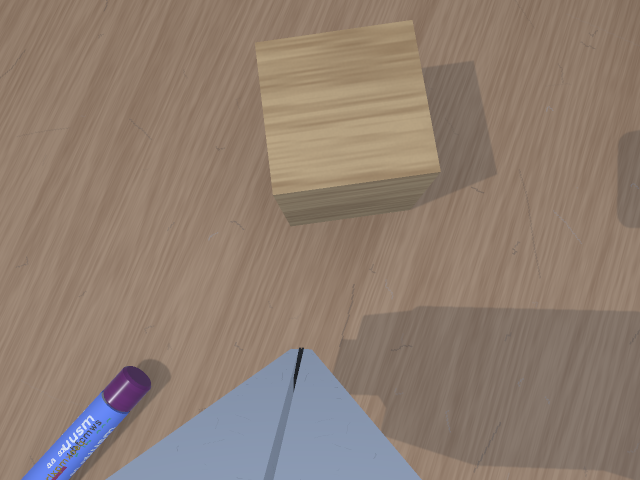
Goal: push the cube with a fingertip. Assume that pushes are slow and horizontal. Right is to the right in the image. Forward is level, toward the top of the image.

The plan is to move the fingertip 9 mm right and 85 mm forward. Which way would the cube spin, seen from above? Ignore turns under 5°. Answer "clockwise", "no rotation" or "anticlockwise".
clockwise
